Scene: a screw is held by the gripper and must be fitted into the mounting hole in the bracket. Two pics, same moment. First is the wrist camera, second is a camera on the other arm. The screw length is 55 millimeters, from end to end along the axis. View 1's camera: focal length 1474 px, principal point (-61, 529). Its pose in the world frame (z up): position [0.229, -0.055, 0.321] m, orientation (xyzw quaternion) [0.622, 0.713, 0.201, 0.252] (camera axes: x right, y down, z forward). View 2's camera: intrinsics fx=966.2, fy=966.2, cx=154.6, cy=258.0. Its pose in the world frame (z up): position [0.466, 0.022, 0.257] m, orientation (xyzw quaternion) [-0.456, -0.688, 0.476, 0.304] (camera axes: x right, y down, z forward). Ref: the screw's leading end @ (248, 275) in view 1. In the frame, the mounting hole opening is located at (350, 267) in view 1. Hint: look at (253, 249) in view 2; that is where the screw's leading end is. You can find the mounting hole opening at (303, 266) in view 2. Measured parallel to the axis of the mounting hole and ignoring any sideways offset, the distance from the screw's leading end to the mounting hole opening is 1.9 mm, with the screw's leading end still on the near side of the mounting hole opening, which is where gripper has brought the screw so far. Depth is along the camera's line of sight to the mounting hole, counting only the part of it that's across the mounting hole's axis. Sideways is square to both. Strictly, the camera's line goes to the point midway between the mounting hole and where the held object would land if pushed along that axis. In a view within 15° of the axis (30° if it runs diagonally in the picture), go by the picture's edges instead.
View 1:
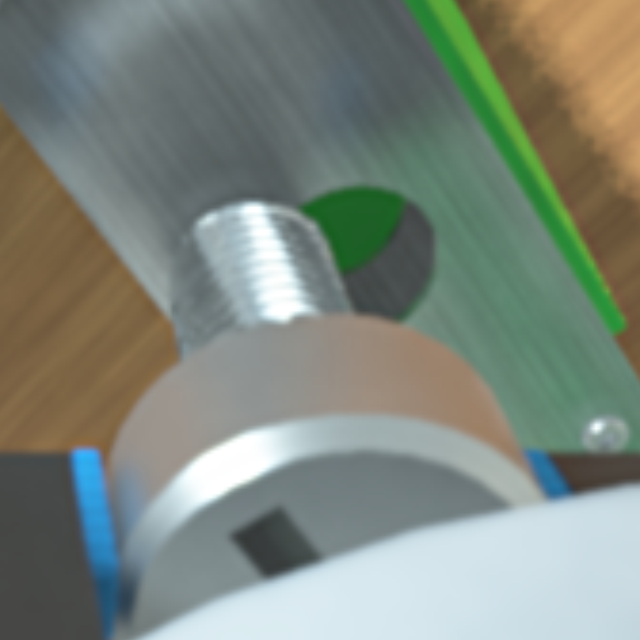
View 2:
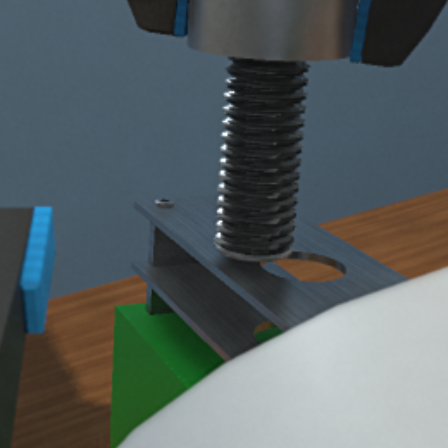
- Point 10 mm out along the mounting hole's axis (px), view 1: (368, 313)
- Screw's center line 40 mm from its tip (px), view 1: (306, 500)
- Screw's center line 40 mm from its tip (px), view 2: (269, 44)
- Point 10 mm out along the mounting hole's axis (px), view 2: (308, 217)
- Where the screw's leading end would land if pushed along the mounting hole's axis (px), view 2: (252, 258)
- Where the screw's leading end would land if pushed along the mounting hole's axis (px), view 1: (246, 266)

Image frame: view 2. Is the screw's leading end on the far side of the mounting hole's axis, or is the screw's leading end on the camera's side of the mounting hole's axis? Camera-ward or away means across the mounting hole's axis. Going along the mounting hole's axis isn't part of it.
Far side
